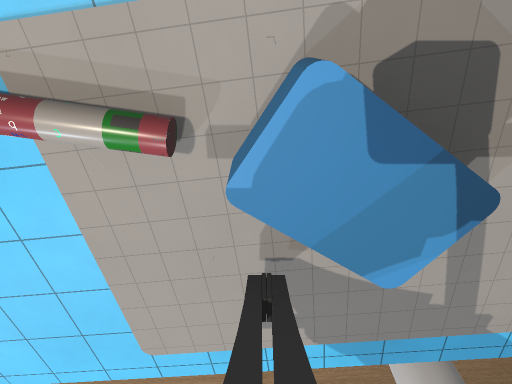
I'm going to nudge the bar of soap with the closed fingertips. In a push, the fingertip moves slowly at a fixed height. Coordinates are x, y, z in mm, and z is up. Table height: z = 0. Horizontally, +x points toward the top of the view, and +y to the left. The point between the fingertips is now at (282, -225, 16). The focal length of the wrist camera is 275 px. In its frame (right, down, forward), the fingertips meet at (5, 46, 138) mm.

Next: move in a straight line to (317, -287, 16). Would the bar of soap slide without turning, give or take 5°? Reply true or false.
false

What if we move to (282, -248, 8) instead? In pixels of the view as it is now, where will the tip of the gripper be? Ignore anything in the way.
(309, 272)

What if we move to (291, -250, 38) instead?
(328, 309)
